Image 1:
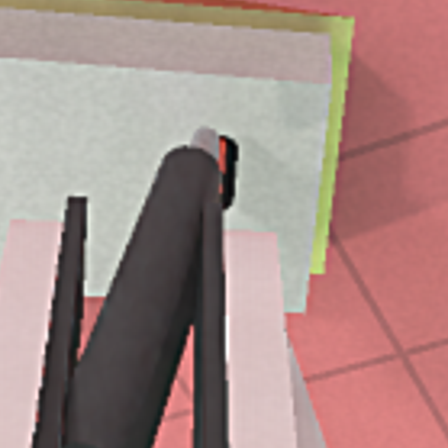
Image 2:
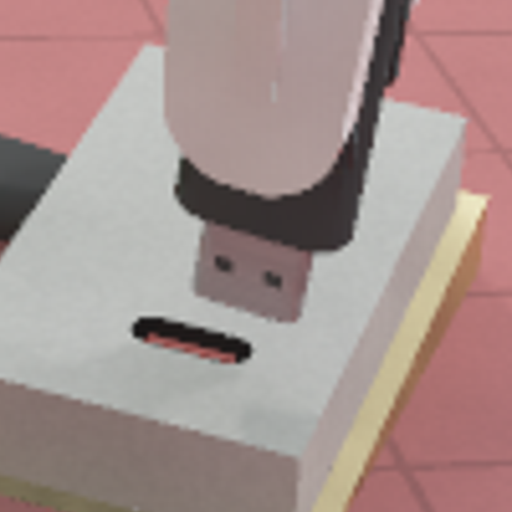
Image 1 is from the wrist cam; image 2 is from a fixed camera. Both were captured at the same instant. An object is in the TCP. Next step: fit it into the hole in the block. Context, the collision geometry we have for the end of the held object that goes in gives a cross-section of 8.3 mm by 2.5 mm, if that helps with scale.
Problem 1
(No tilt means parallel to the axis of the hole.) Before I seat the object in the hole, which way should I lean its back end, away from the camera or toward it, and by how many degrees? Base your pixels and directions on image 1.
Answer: Away from the camera, by 4 degrees.

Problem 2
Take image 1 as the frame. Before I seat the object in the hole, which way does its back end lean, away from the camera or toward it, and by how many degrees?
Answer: Toward the camera, by 4 degrees.

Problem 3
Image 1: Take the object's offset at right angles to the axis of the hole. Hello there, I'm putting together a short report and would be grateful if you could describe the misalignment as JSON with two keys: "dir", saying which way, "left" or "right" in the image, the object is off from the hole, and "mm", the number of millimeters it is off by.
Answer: {"dir": "left", "mm": 1.4}

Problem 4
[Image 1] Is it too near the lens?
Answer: Yes

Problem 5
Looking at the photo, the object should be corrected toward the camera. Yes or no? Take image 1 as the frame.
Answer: No

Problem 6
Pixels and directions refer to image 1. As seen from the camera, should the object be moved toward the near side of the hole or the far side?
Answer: far

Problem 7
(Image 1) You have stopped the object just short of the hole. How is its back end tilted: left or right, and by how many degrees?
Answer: Left, 8°
